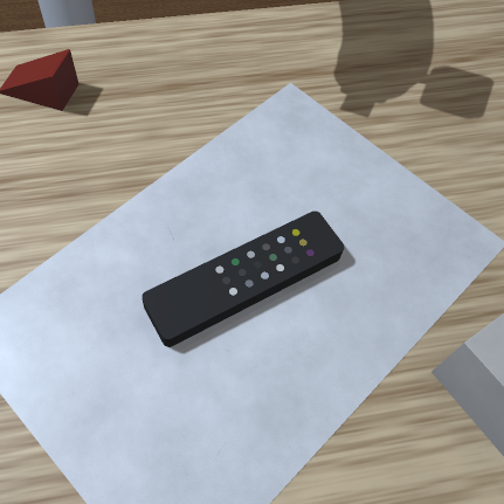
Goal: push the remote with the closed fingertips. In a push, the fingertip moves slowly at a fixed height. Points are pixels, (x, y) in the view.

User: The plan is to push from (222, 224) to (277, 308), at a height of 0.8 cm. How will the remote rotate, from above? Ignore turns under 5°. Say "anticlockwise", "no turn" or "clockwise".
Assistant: clockwise
